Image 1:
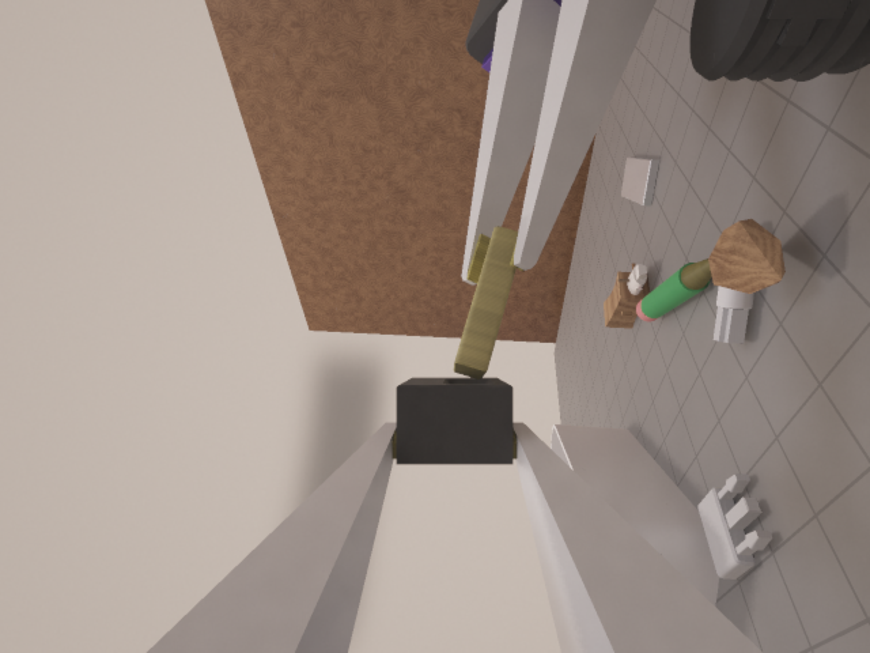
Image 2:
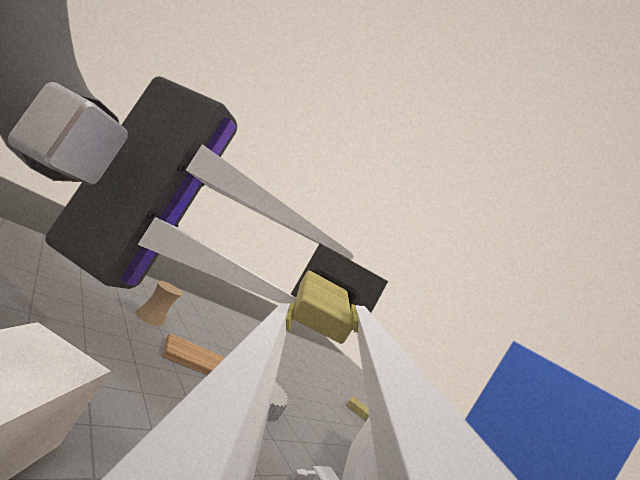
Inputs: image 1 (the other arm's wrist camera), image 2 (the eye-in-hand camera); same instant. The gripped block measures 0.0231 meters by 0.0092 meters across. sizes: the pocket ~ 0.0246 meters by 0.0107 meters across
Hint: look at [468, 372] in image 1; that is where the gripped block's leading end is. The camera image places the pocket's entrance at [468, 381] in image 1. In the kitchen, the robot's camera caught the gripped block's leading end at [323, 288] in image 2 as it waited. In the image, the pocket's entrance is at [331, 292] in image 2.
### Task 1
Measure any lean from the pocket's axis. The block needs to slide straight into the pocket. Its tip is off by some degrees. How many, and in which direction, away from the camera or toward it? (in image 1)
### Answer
10 degrees, toward the camera.

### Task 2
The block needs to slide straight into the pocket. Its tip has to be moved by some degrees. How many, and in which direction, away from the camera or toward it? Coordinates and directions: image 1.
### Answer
10 degrees, away from the camera.

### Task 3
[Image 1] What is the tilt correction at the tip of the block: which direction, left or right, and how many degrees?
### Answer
Right, 16°

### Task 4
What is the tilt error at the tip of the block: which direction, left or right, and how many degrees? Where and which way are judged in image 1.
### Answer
Left, 16°

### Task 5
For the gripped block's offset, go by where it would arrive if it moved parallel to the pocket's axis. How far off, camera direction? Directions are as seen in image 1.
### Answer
4.5 mm too close to the camera.

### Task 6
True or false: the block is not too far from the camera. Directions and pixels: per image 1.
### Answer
True

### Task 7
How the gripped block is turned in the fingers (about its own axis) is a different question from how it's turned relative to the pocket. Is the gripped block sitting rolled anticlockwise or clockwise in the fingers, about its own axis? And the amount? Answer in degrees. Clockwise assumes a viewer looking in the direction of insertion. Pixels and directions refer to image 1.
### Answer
28 deg clockwise
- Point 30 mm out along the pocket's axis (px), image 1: [468, 281]
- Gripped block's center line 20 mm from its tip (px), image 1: [487, 308]
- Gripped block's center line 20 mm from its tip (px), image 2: [323, 302]
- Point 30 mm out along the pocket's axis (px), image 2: [332, 293]
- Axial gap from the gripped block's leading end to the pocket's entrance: 2.9 mm
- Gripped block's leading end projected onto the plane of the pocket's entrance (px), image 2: [323, 288]
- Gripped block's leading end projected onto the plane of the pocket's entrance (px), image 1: [468, 382]

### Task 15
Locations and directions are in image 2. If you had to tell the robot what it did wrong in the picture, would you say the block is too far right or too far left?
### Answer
I'd say it's too far left.
